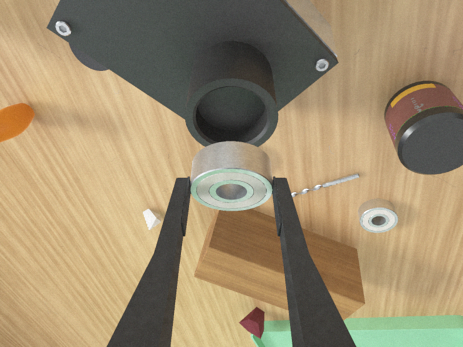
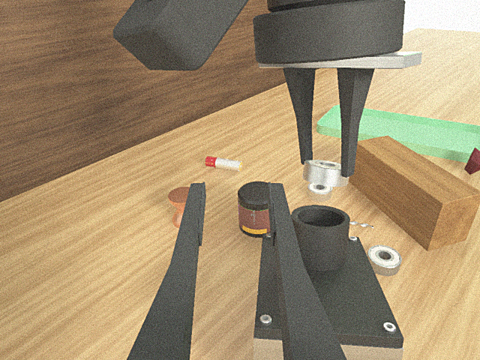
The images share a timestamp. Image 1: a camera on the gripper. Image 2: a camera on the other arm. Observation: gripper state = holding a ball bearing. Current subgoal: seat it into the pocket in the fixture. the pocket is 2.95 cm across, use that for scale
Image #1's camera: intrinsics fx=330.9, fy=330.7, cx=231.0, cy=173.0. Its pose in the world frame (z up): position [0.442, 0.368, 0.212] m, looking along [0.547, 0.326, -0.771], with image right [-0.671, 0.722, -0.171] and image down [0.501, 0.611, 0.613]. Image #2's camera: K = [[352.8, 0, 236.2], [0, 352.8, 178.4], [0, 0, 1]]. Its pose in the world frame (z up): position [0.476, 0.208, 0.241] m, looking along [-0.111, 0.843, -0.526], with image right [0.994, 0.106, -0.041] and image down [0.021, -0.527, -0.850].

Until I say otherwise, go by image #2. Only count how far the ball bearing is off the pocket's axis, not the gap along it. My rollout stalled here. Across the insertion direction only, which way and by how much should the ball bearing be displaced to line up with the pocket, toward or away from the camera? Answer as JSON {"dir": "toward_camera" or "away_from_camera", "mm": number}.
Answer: {"dir": "toward_camera", "mm": 1.6}

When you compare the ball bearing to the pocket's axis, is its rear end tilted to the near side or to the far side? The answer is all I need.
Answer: far side

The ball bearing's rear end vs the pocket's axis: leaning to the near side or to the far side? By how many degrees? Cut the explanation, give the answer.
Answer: 6° to the far side

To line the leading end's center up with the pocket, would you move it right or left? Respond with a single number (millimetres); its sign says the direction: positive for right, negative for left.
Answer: -1.2

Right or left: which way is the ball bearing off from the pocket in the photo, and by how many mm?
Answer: Right, 1.2 mm

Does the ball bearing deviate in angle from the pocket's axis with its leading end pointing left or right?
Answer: left

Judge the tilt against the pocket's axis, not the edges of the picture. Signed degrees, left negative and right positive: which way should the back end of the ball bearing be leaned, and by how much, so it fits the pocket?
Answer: -6°

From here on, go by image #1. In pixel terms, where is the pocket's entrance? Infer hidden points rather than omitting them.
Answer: (231, 119)

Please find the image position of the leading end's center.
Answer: (231, 166)

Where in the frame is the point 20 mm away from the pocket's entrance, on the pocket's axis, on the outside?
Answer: (231, 153)

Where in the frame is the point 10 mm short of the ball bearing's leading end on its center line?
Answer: (231, 190)

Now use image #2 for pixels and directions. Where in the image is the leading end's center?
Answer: (324, 180)

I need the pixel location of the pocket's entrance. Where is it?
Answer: (320, 216)

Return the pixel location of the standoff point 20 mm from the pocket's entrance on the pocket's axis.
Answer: (322, 187)

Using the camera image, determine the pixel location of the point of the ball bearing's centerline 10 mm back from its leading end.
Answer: (327, 165)

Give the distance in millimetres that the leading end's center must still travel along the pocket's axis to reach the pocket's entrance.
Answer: 24.5 mm

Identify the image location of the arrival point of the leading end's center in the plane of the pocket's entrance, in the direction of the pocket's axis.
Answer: (322, 215)

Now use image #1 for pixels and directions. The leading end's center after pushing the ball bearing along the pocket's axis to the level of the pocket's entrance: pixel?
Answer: (231, 123)
